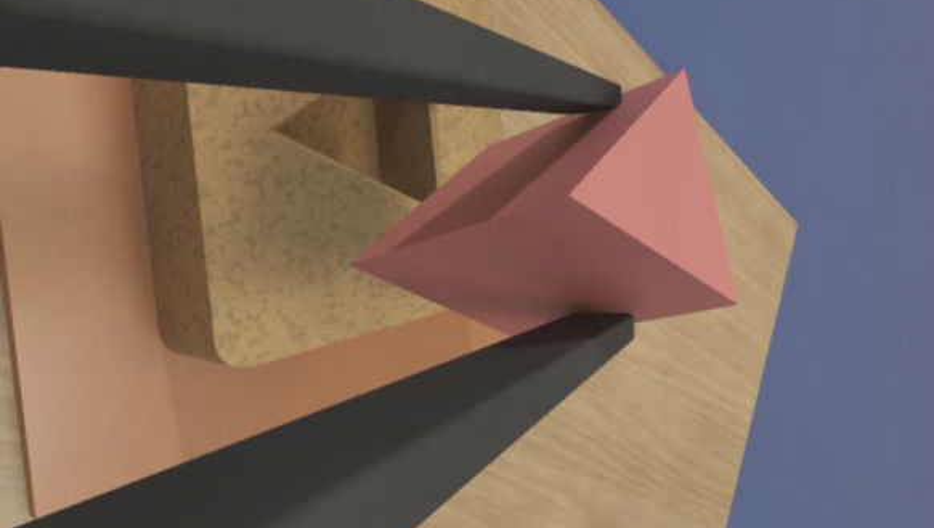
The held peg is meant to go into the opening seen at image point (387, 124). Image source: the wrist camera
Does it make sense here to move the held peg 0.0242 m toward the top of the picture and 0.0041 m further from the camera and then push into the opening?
Not yet. Tilt the held peg's back end 12 degrees toward the bottom of the picture and 2 degrees nearer to the camera, pivoting on its leading end. Turn it 4 degrees anticlockwise, as seen from its back end. Then make that move, and push it straight in.
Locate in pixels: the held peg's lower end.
(460, 249)
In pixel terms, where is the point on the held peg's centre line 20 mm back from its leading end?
(539, 225)
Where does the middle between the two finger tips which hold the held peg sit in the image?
(599, 212)
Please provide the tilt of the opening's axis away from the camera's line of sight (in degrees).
34 degrees
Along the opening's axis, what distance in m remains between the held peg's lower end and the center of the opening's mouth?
0.0271 m
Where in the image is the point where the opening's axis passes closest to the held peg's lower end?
(474, 114)
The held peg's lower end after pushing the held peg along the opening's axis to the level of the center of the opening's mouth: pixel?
(373, 246)
